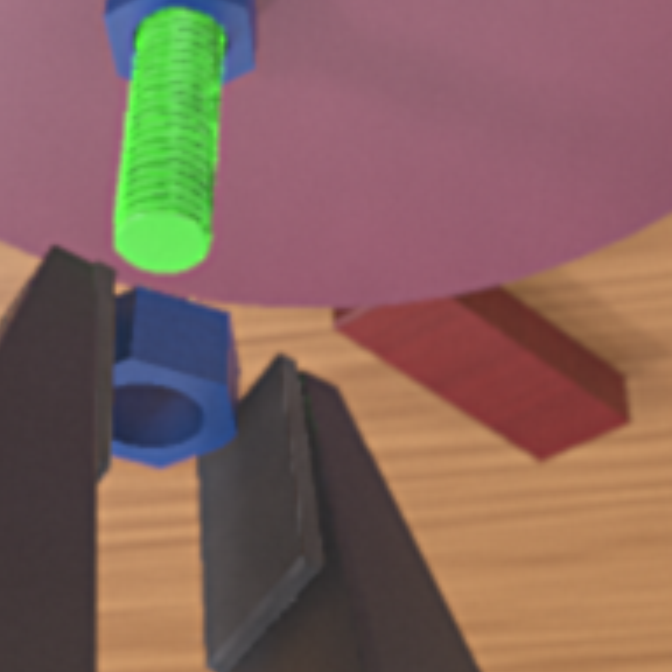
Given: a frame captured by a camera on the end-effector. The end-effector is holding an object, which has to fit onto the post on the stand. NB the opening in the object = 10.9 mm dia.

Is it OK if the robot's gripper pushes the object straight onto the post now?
Yes. It's lined up and straight, so push it straight on.
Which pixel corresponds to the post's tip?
x=161, y=243
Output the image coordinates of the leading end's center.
x=152, y=341
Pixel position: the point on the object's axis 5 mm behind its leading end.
x=149, y=385
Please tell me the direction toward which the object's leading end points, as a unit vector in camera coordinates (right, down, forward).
[0.04, -0.76, 0.65]
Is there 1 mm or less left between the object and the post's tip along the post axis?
No
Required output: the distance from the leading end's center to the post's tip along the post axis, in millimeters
12
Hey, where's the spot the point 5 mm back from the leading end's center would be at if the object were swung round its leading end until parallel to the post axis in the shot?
x=148, y=385
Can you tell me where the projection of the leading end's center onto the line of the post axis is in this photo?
x=152, y=341
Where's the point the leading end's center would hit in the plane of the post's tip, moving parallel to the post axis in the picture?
x=161, y=243
